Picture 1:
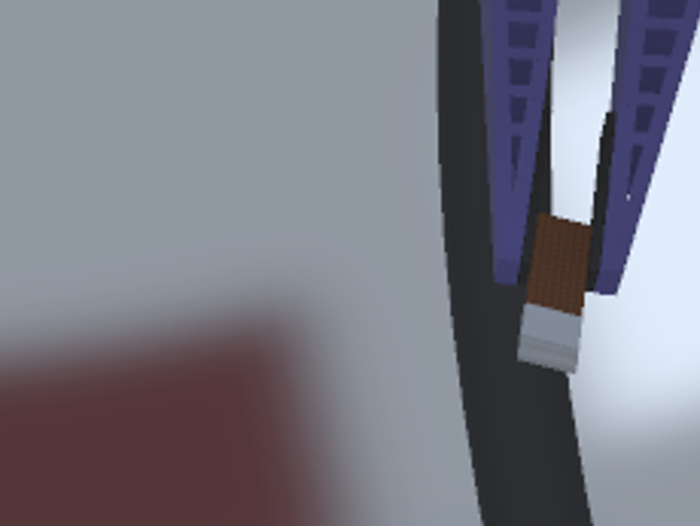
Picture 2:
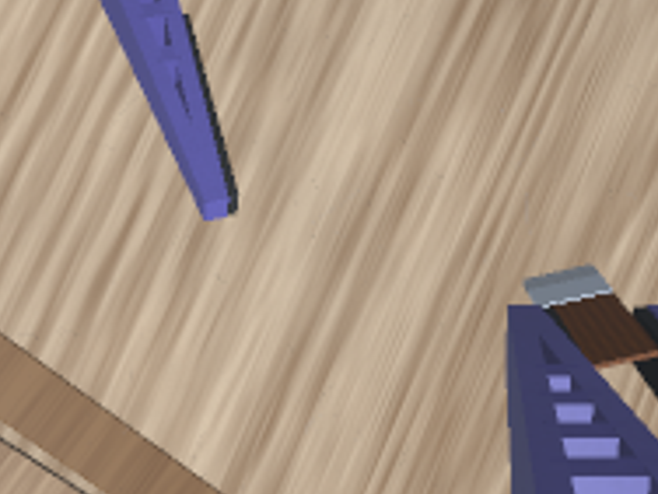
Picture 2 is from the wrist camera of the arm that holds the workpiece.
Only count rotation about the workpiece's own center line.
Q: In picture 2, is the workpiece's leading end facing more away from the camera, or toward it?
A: Away
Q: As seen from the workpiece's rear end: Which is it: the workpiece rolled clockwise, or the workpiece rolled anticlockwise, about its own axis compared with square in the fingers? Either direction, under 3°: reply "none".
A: Anticlockwise
